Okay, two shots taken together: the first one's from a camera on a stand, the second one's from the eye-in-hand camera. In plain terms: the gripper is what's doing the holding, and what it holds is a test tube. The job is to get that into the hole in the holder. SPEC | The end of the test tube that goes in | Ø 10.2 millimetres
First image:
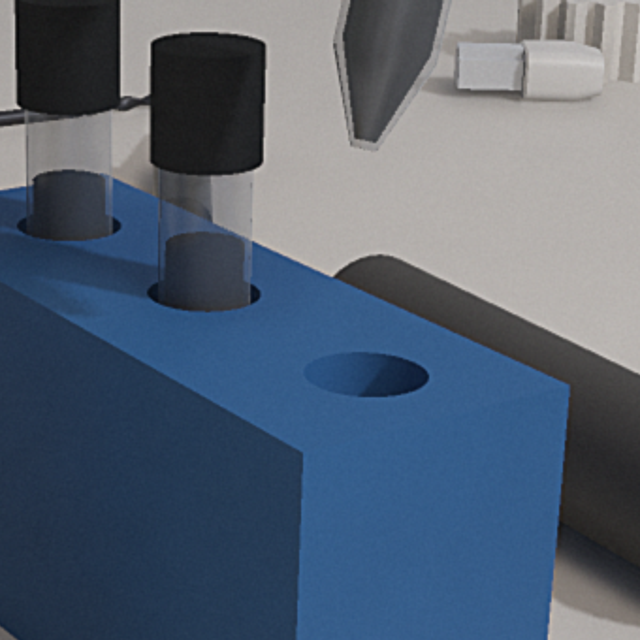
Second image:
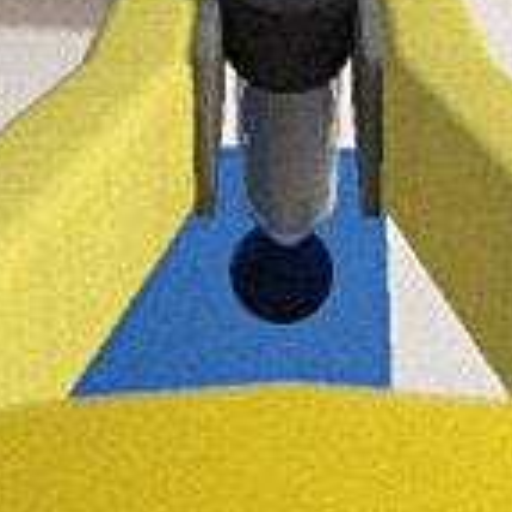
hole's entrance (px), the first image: (366, 374)
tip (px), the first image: (363, 149)
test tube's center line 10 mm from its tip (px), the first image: (386, 45)
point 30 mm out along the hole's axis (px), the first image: (380, 78)
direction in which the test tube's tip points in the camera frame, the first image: [-0.21, 0.96, 0.16]
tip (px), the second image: (288, 235)
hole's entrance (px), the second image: (281, 271)
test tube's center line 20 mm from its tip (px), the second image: (288, 136)
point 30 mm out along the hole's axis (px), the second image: (307, 215)
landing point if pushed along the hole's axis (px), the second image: (270, 276)
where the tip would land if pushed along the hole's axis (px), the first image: (353, 371)
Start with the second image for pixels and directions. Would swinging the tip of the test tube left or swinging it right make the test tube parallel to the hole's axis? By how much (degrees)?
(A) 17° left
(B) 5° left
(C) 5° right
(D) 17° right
B
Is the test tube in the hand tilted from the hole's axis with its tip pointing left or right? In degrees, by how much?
5° right
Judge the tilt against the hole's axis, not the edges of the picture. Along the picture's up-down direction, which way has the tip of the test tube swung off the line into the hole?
Downward
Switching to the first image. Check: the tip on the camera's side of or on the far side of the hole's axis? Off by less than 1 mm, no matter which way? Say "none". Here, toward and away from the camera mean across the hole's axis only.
none
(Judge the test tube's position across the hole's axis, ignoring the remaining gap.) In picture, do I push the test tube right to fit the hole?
Yes
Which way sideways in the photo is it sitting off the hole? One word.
left
